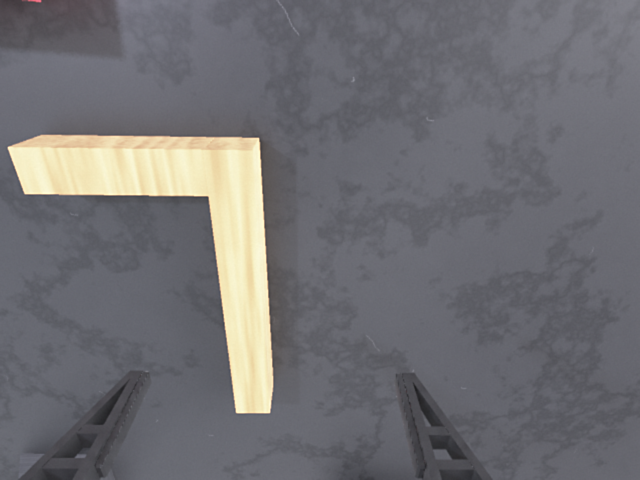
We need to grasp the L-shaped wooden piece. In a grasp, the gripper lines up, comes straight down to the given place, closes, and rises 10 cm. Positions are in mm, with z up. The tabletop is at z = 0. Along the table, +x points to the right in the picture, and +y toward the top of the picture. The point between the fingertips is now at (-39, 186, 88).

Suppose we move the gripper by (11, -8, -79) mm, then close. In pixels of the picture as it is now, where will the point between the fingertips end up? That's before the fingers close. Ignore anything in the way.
(313, 257)

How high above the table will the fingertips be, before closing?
9 mm

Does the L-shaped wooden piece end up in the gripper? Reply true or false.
false

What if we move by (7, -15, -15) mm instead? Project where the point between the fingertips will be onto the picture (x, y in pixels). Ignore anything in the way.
(302, 372)

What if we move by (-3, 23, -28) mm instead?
(267, 254)

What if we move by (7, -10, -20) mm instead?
(300, 353)
